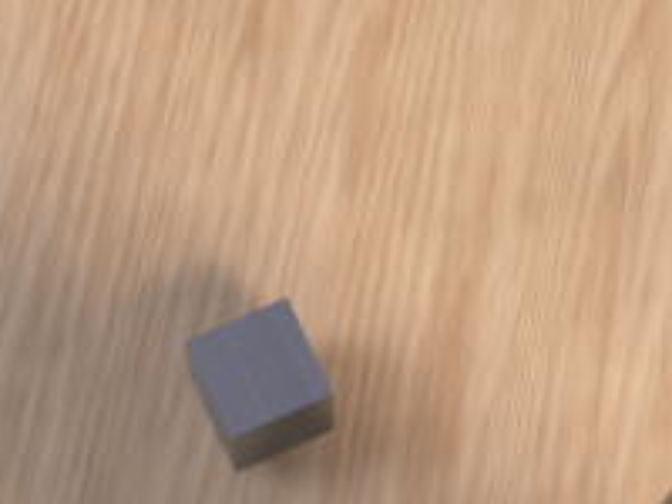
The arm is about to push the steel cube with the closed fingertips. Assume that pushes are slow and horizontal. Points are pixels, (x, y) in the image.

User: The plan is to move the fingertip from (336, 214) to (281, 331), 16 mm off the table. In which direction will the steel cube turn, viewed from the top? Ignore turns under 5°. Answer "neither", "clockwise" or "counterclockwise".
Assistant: neither
